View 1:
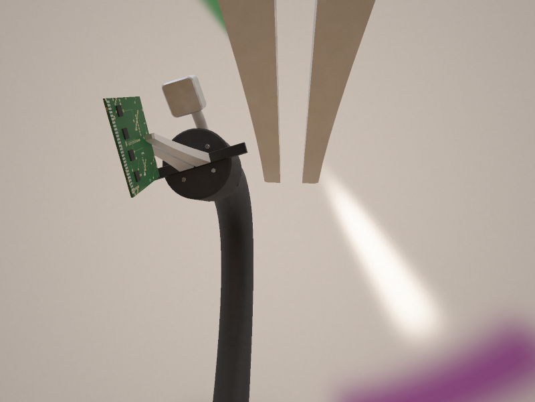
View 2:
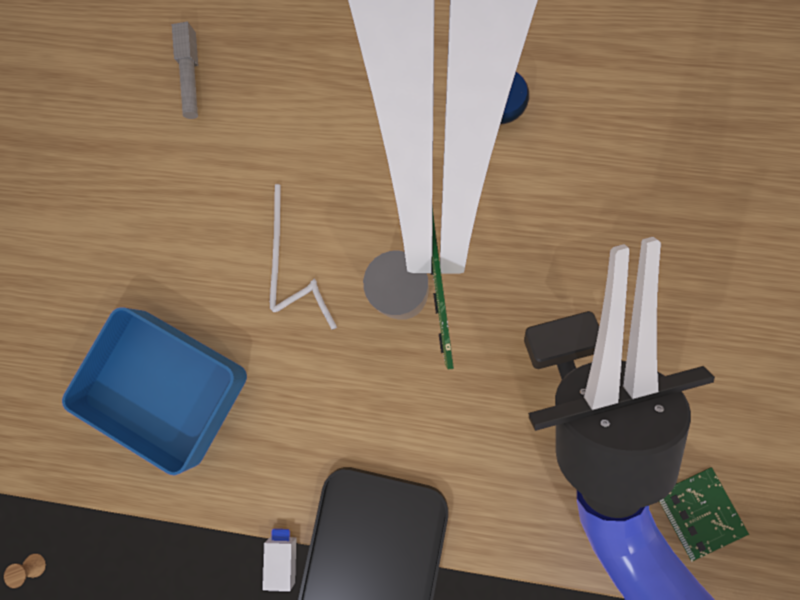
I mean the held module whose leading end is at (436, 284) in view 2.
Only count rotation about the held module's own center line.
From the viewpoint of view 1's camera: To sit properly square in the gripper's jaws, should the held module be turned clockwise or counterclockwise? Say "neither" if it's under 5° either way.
Counterclockwise
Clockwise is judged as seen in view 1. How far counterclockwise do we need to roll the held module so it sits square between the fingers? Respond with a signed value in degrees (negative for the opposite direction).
9
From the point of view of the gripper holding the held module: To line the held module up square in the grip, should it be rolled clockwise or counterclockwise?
Clockwise
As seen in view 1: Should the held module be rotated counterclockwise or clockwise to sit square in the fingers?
Counterclockwise
